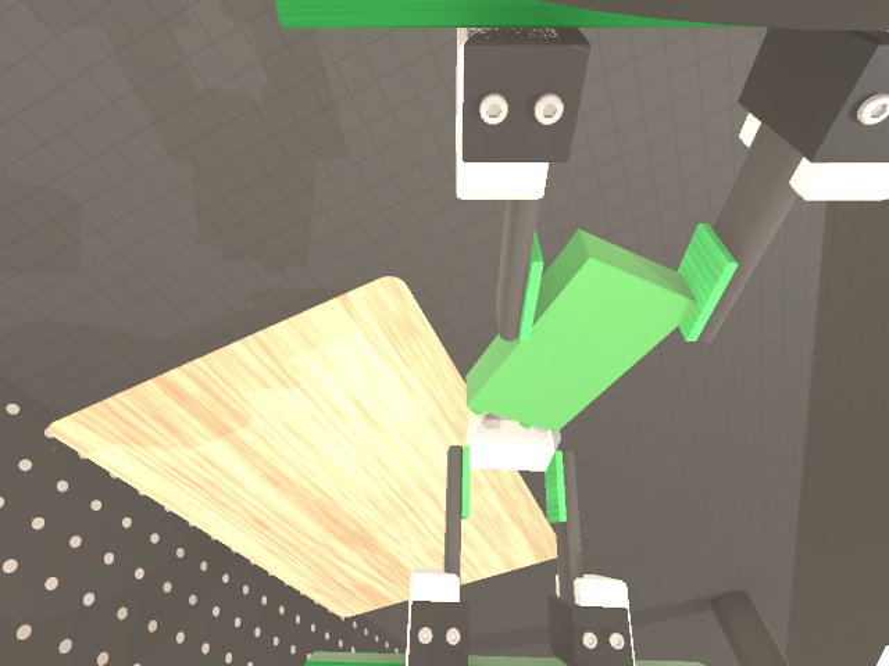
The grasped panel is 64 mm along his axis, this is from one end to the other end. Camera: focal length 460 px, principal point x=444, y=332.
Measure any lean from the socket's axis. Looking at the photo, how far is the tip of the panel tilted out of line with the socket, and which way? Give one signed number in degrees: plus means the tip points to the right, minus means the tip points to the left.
-19.2°
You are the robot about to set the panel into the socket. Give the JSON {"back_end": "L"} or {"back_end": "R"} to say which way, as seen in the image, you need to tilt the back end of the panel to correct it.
{"back_end": "L"}
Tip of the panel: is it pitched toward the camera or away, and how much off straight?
Toward, 7.0°
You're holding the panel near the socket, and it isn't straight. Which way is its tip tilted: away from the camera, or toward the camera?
toward
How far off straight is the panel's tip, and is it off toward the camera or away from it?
7.0°, toward the camera
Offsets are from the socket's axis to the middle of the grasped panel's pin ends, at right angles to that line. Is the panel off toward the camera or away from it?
toward
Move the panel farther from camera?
Yes
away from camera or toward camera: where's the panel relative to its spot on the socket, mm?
toward camera, 8.5 mm
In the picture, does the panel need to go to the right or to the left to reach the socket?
It needs to go to the right.
